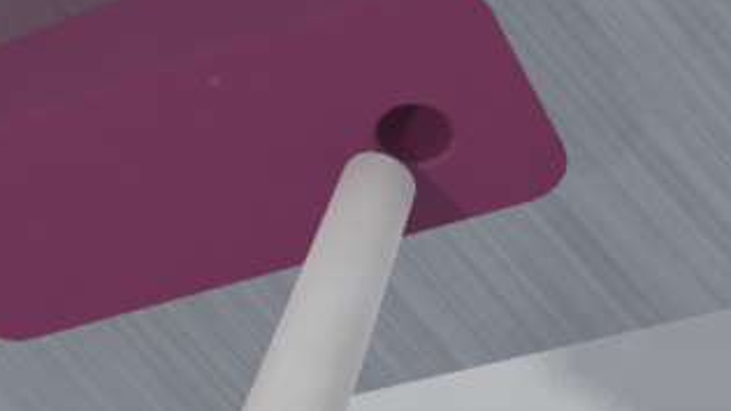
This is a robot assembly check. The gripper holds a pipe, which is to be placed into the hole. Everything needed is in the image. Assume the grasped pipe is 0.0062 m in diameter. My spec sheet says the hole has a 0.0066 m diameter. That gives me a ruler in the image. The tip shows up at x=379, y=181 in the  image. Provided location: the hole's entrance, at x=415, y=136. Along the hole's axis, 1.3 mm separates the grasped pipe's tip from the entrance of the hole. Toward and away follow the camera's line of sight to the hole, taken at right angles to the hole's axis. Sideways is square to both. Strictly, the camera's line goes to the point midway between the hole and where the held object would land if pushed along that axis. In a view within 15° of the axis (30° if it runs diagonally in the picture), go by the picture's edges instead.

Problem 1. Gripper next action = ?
Tilt the pipe's back end 18.9° to the right and 12.8° further from the camera, pivoting on its tip. Shift the pipe 0.49 cm to the right and 0.27 cm nearer to the camera. Then slide it straight in.
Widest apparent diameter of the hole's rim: 77 px
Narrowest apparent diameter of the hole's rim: 59 px
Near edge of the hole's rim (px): x=400, y=108
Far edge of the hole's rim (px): x=430, y=163
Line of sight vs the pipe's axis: 29.4°
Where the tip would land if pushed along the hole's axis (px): x=375, y=173
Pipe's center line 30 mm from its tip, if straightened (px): x=490, y=406
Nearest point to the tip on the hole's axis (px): x=419, y=143
